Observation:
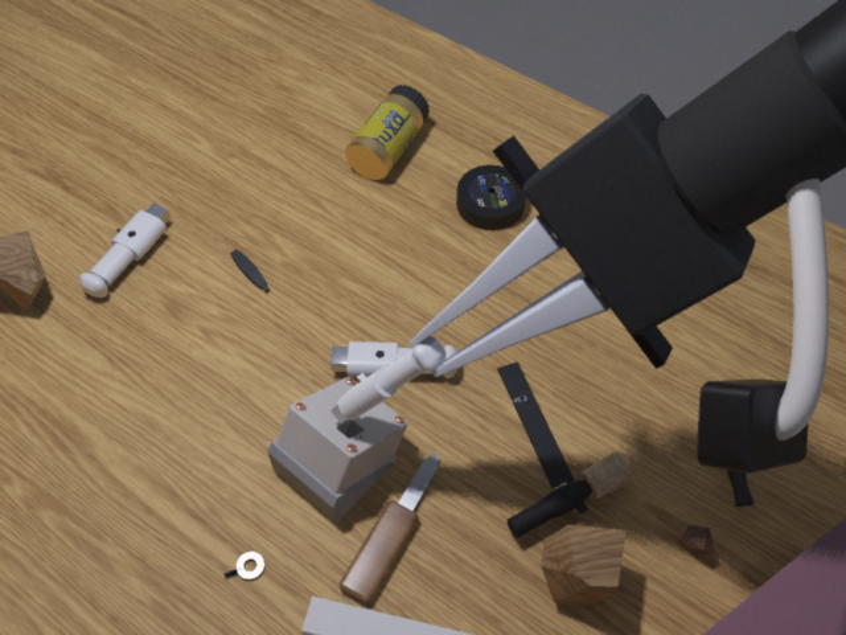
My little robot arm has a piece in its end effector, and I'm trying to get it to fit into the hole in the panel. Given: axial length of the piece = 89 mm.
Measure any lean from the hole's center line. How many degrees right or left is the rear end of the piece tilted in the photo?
25° right.
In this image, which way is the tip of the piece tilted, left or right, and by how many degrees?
Left, 25 degrees
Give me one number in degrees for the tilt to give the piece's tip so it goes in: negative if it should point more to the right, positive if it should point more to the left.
-25°
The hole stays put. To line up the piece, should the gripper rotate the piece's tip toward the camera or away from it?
Rotate the tip 12° toward the camera.
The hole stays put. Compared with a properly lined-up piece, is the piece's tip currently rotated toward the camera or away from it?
The tip is rotated 12° away from the camera.
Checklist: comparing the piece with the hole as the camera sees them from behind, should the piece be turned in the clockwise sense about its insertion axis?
Yes
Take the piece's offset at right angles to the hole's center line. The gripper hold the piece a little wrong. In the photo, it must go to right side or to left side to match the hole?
Right side
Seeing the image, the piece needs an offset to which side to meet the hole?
The right
